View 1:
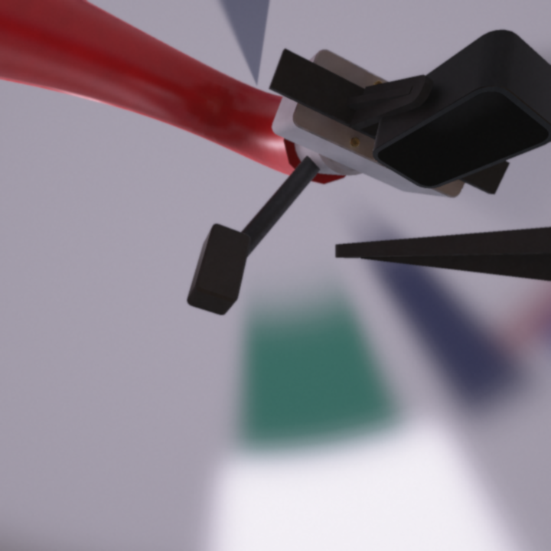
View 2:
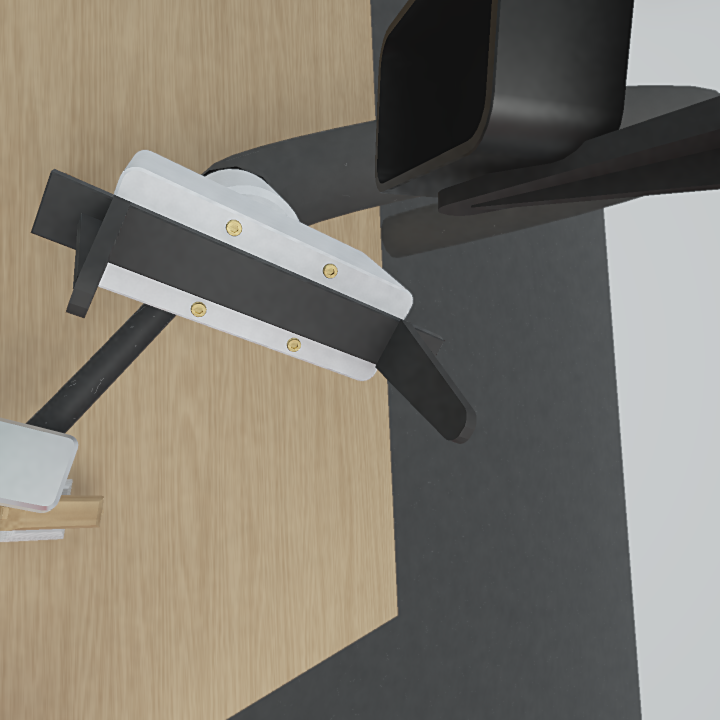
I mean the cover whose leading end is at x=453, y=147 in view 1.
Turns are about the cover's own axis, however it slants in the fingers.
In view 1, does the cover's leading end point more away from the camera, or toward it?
toward

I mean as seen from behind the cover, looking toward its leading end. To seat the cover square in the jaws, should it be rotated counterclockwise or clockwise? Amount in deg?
8.5° clockwise

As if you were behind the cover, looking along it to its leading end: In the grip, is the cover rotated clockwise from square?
no

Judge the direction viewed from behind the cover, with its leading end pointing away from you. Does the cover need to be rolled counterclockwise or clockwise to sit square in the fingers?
clockwise

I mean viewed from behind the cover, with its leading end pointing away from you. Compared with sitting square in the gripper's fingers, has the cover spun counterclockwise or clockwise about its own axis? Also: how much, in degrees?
8.5° counterclockwise
